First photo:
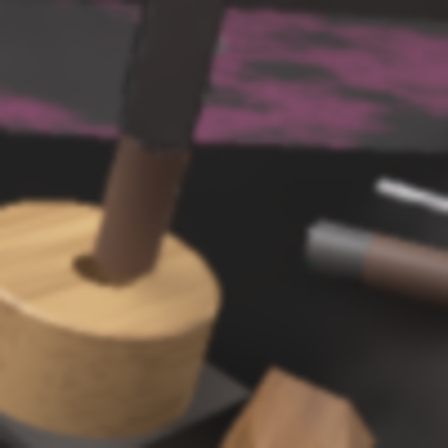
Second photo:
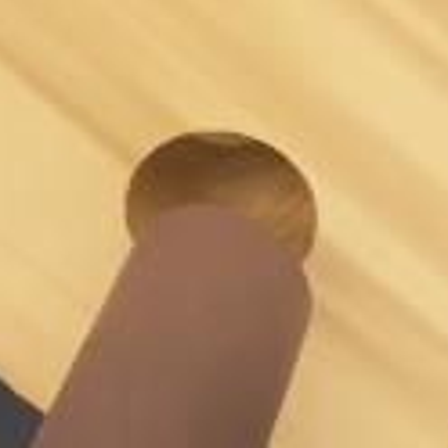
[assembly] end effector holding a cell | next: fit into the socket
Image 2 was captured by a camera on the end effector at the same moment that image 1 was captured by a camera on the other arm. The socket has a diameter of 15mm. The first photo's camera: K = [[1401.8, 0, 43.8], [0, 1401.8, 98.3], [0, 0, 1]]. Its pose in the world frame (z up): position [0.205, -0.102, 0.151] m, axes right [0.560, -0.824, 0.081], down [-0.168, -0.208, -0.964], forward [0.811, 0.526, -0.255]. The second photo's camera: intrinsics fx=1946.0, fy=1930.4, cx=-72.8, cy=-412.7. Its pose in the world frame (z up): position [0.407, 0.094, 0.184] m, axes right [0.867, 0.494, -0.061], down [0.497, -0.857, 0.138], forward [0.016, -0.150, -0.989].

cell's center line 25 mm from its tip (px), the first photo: (149, 166)
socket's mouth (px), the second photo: (220, 214)

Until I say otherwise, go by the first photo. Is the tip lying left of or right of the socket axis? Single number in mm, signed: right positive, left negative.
3.5

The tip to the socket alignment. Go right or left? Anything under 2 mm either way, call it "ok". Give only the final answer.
left
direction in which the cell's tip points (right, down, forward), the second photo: [0.37, -0.25, 0.89]

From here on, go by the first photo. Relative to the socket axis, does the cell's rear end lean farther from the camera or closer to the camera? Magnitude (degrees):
closer, 12 degrees

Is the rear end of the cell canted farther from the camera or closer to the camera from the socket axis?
closer
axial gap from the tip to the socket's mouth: 4.0 mm
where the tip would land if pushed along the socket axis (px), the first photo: (120, 273)
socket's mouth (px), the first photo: (104, 270)
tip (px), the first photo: (124, 257)
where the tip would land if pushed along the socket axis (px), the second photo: (221, 254)
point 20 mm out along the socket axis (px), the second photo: (212, 381)
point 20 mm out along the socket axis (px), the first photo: (124, 188)
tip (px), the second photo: (220, 285)
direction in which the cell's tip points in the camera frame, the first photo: [-0.18, 0.81, 0.55]
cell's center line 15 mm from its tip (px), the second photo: (168, 407)
